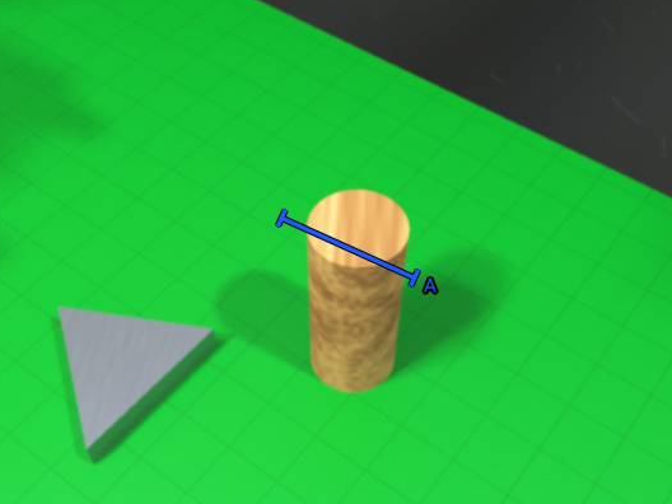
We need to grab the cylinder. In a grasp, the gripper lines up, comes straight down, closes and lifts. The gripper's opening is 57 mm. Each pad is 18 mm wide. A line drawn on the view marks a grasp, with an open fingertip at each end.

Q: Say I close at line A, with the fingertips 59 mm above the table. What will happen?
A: It's held firmly, and lifts cleanly.
